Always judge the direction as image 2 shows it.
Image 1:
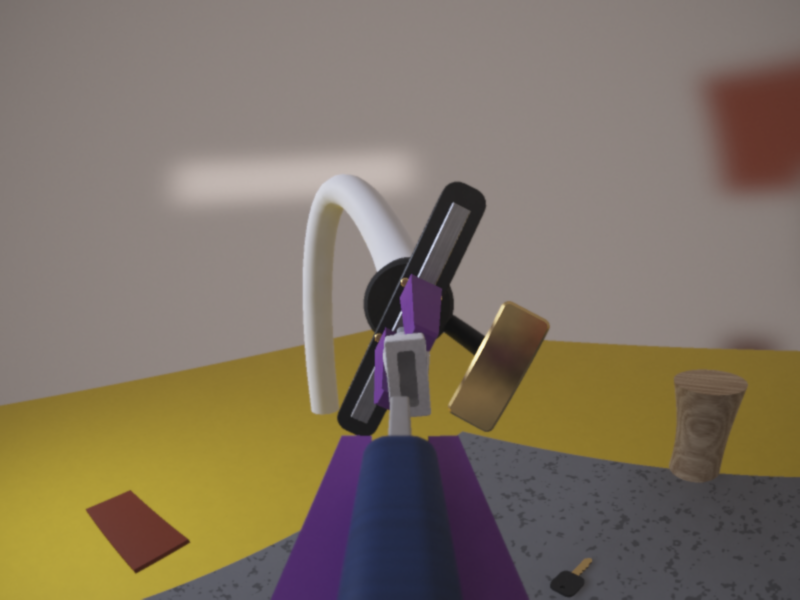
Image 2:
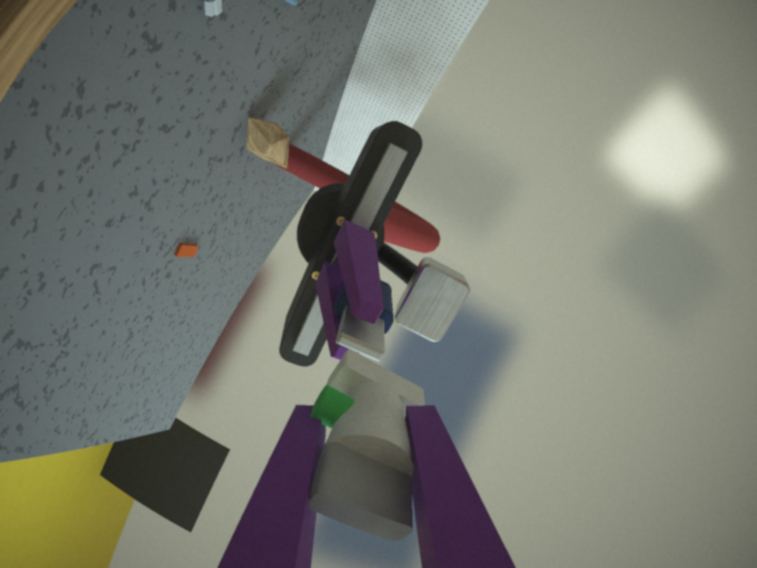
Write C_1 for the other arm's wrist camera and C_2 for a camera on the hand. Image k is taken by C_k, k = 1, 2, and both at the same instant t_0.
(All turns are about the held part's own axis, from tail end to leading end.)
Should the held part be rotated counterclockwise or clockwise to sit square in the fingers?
counterclockwise

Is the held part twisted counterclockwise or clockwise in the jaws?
clockwise
